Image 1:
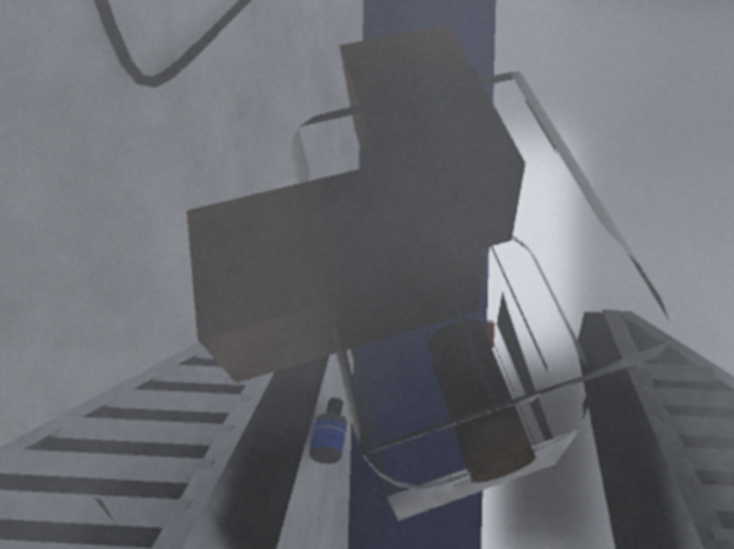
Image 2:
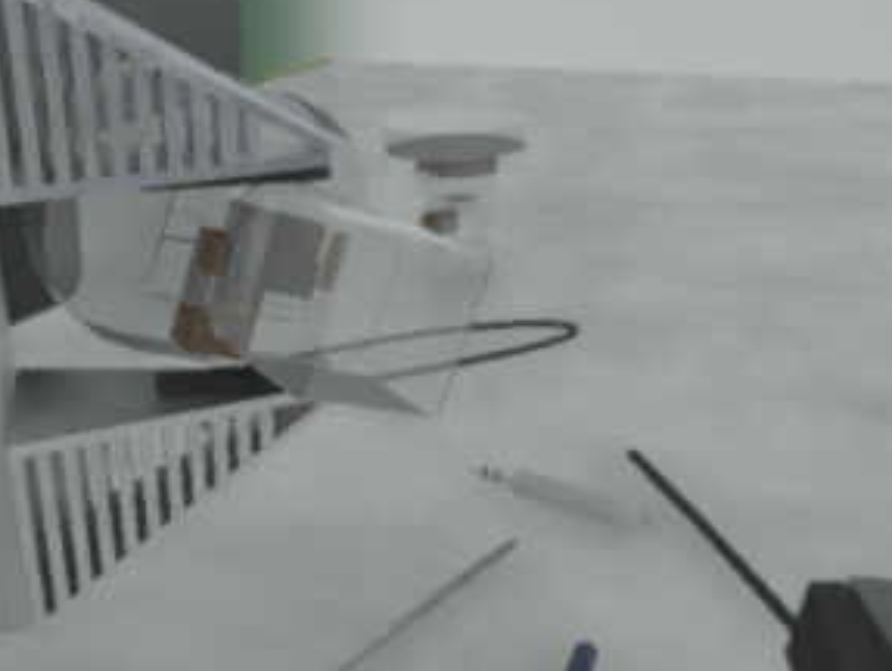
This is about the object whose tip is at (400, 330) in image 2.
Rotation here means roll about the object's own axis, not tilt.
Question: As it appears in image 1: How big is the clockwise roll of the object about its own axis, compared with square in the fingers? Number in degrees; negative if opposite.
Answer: -21
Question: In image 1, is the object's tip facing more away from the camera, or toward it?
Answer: away
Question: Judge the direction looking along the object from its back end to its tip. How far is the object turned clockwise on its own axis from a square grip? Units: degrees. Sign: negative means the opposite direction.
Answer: -21
